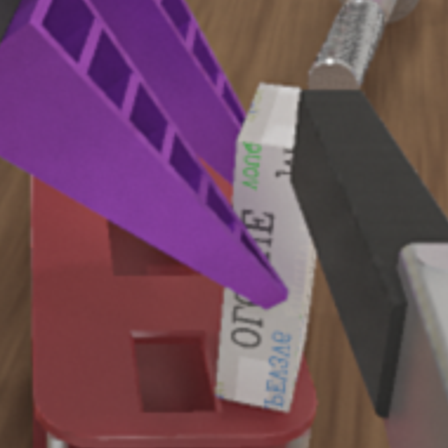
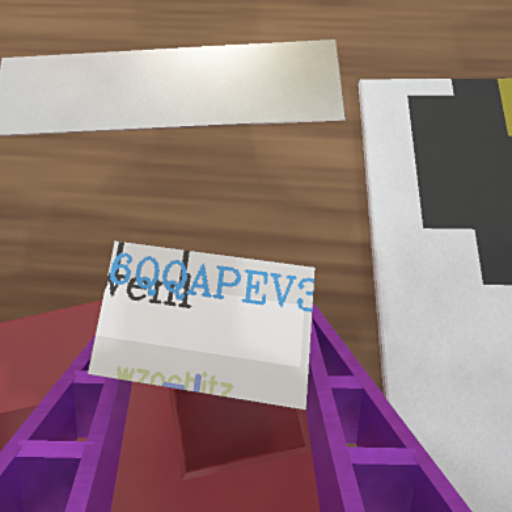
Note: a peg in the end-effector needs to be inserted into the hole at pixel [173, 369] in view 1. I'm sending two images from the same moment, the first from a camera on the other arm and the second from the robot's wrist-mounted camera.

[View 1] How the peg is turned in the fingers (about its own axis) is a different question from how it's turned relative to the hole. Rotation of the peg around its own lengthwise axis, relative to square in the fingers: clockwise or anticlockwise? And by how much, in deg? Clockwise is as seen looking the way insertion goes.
7° clockwise
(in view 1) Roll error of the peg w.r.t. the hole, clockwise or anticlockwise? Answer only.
clockwise
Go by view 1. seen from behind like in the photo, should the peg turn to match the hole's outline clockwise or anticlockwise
anticlockwise
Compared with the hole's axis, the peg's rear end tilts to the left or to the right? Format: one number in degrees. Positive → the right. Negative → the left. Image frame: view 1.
0
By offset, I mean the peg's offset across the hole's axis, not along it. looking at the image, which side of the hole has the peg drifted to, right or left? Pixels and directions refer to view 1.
right
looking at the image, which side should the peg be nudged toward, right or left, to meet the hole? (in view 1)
left
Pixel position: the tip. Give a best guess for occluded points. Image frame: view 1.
(261, 366)
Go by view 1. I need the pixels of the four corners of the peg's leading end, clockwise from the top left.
(237, 325), (305, 338), (288, 411), (215, 396)
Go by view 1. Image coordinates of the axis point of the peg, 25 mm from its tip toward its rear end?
(271, 280)
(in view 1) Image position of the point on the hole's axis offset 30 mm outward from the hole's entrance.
(180, 266)
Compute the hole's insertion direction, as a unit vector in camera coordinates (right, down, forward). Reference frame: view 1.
[0.00, 0.88, 0.48]
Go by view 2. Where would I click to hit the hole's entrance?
(237, 418)
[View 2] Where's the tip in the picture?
(230, 323)
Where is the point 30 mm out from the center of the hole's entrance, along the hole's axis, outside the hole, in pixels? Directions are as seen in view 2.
(231, 443)
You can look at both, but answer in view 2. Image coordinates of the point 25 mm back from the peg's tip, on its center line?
(223, 322)
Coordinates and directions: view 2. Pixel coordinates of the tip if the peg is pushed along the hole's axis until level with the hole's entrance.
(230, 323)
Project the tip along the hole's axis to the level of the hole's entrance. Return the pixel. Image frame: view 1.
(260, 375)
